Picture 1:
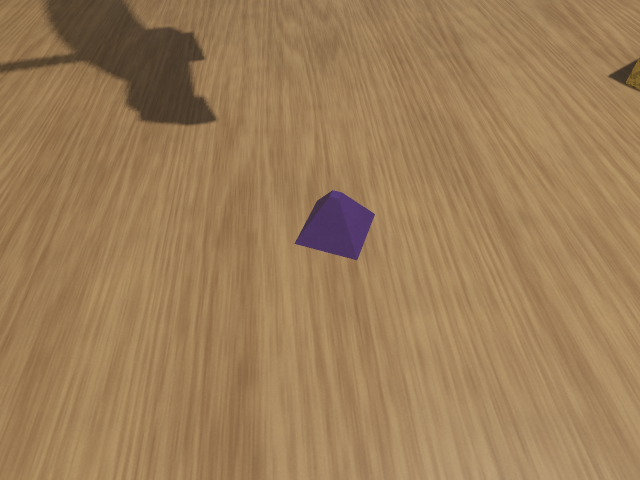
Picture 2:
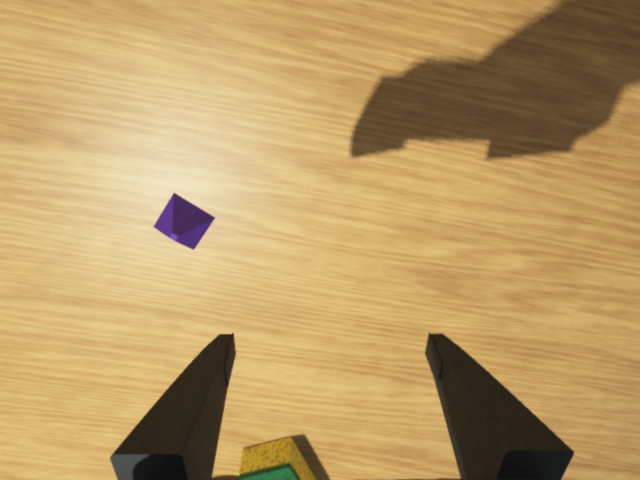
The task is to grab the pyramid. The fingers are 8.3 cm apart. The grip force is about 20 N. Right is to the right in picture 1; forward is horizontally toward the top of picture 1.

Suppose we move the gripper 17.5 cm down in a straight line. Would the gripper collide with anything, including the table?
Yes.
